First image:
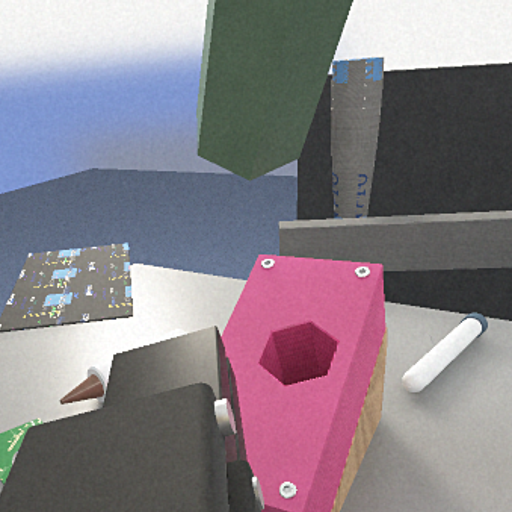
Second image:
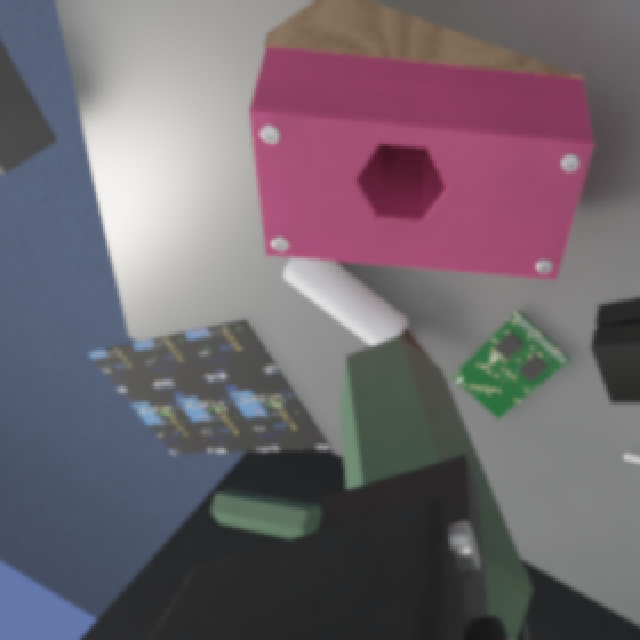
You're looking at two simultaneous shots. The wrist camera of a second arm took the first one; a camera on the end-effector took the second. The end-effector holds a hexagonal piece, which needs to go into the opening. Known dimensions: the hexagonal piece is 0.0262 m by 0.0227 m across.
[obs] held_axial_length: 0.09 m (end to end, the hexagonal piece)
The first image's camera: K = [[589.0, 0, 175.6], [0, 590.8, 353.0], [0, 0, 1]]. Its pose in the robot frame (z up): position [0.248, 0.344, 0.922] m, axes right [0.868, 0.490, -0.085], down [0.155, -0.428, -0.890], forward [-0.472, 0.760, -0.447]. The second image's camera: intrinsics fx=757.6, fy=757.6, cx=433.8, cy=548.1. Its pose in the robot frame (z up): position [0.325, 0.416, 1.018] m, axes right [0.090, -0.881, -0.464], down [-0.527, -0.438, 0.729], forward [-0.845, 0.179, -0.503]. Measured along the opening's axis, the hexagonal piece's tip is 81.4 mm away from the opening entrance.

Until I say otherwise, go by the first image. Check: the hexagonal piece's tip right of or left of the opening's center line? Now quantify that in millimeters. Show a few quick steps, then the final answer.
Tip at (246, 137), opening at (297, 352)
Gap along the axis ≈ 81.4 mm
Pushed straight in, it lands at (297, 352)
Its miss has a component of 0.0 px right
Scale that way ≈ 3.08 px/mm
Offset = 0.0 / 3.08 = 0.0 mm
Final answer: 0.0 mm

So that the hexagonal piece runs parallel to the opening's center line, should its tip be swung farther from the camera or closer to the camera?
Closer

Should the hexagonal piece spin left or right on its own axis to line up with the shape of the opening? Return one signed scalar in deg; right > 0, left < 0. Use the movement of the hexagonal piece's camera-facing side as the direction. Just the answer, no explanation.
-23

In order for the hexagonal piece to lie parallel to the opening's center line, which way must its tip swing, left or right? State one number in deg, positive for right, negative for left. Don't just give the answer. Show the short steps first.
Tip at (246, 137)
20 mm back along its center line: (261, 64)
If it were straight, that would be at (225, 51)
The difference has a component of 32.3 px right
At about 5.14 px/mm, that's 32.3 / 5.14 = 6.3 mm
Its rear end leans asin(6.3 / 20) = 18° that way, so its tip points left
Final answer: 18
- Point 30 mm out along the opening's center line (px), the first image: (282, 290)
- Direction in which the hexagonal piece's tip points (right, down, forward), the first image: [-0.05, 0.38, 0.92]
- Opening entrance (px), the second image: (401, 185)
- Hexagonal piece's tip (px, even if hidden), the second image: (389, 386)
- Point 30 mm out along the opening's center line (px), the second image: (397, 249)
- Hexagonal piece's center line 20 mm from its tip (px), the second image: (398, 421)
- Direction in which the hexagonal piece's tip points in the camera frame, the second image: [-0.14, -0.55, 0.82]
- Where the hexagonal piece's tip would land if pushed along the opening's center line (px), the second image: (401, 185)
